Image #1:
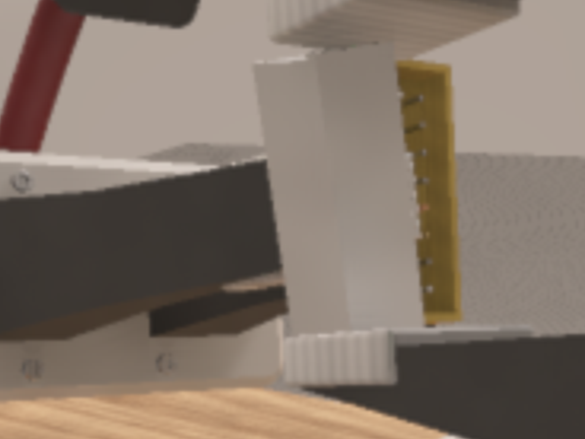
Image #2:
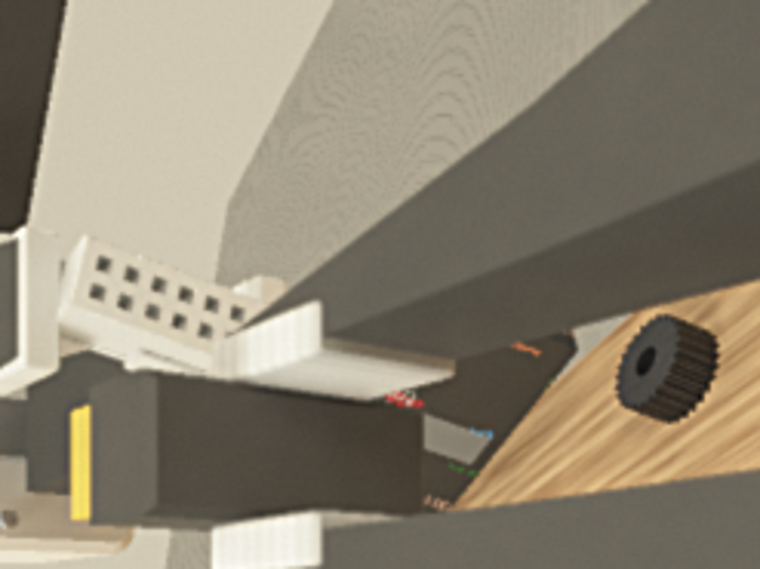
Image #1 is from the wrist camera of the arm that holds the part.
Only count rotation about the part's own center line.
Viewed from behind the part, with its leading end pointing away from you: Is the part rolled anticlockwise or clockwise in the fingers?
anticlockwise
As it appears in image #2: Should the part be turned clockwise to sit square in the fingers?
no
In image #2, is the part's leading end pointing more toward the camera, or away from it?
toward
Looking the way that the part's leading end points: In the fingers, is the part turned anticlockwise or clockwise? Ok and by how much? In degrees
anticlockwise, 13°
